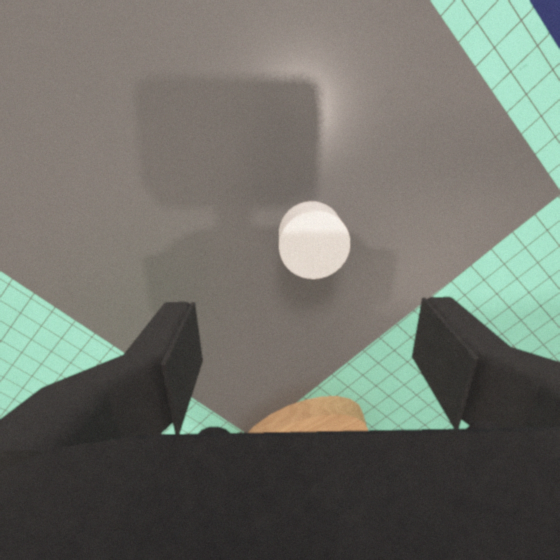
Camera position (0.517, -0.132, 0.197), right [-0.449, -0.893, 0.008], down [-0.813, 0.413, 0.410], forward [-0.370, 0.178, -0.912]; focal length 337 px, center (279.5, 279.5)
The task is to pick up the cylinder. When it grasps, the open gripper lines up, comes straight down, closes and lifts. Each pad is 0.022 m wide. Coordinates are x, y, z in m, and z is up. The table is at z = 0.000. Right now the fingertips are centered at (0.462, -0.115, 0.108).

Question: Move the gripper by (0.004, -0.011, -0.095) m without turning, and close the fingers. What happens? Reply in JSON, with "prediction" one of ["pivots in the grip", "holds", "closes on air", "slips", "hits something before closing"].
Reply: {"prediction": "holds"}

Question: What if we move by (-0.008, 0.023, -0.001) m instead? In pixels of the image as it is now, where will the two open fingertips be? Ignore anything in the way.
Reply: (155, 374) and (355, 371)

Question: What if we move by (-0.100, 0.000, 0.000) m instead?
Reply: (327, 513) and (487, 509)

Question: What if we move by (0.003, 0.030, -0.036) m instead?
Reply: (153, 307) and (314, 304)
